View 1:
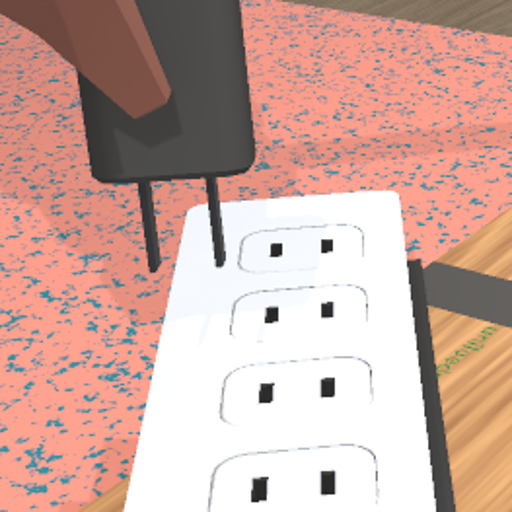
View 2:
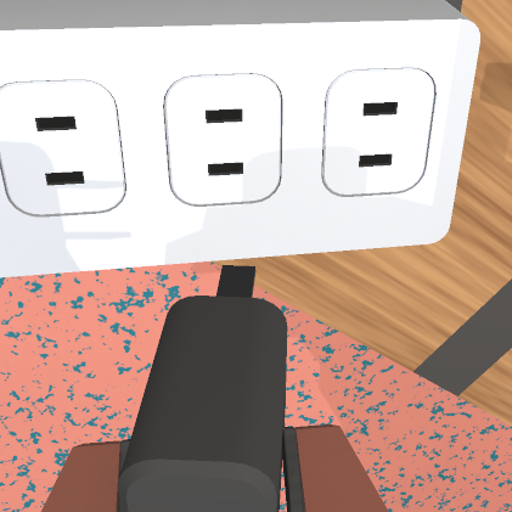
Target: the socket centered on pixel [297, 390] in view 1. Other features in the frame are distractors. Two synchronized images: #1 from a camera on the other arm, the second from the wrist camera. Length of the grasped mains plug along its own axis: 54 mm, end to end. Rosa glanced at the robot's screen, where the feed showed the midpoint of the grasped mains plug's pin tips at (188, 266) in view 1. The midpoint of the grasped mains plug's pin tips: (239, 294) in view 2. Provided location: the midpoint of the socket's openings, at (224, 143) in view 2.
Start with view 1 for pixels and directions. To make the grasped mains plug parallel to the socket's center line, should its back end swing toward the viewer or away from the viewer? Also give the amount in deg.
toward, 11.6°
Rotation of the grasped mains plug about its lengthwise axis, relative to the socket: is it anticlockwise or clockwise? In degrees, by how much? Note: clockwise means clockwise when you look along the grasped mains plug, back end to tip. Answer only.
0.0°
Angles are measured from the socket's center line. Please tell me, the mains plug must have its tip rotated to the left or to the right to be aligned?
To the right.
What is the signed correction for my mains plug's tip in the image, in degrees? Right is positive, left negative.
1.8°
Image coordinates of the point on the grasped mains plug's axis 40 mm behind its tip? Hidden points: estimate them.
(162, 61)
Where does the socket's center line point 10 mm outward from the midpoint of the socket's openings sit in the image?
(291, 348)
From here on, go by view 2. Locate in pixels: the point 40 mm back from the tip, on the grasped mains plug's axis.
(213, 459)
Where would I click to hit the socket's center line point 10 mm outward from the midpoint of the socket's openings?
(229, 164)
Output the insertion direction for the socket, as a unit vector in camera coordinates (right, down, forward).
[-0.18, -0.53, 0.83]
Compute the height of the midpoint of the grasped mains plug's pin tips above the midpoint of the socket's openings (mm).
30.4 mm
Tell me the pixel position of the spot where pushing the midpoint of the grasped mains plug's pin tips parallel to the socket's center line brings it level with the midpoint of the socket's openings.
(225, 213)
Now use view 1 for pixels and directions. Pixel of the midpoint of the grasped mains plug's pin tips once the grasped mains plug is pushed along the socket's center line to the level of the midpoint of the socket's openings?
(210, 397)
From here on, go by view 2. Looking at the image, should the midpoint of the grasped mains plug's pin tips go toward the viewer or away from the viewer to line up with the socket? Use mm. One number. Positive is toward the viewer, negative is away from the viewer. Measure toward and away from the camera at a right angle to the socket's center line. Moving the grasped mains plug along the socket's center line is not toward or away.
+17.7
